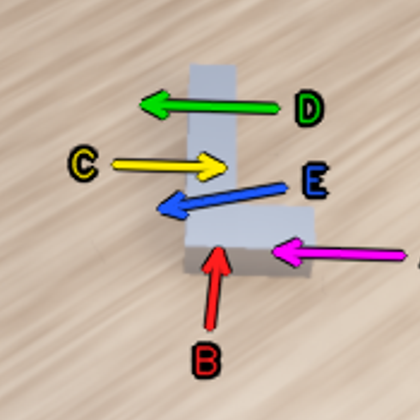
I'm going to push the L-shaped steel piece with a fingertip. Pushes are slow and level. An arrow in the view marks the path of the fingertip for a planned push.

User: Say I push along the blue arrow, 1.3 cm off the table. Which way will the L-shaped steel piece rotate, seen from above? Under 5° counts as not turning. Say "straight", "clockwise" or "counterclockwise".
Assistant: clockwise
